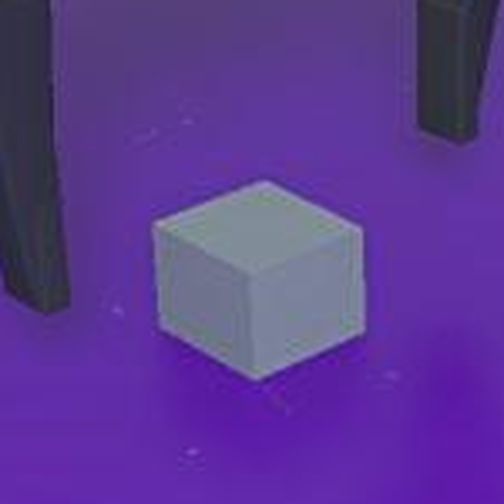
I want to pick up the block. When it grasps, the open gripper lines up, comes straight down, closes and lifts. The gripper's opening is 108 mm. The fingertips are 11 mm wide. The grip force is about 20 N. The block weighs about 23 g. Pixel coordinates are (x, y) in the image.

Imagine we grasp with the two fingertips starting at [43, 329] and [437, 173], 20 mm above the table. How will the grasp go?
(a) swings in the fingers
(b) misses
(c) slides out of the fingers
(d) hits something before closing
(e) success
e
